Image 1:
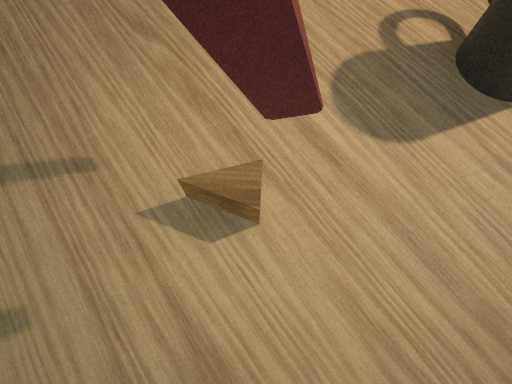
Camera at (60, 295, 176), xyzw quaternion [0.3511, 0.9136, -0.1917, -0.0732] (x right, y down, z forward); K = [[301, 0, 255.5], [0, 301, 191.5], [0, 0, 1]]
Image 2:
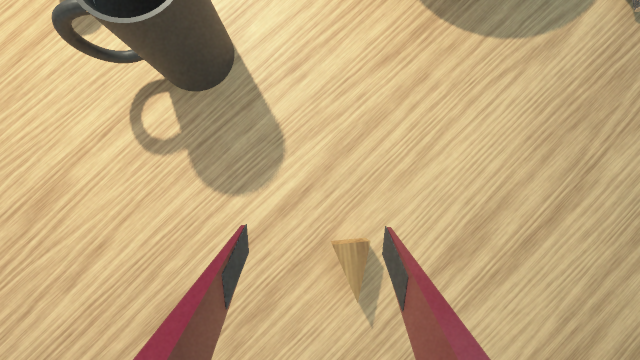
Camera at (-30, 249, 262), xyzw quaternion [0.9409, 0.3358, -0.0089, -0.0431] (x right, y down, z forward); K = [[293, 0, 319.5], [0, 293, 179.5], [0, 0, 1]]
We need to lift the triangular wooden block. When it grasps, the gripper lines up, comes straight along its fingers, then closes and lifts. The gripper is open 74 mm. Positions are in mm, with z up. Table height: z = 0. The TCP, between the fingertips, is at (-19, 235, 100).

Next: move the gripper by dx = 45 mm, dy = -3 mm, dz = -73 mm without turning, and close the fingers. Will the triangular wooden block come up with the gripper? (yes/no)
no

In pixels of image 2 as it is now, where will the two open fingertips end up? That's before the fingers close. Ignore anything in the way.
(310, 268) and (404, 269)

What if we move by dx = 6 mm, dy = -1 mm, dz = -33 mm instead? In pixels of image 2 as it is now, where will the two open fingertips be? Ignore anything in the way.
(265, 240) and (377, 241)

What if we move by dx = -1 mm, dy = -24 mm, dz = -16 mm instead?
(226, 266) and (351, 267)

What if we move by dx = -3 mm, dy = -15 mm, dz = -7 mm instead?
(228, 254) and (359, 256)
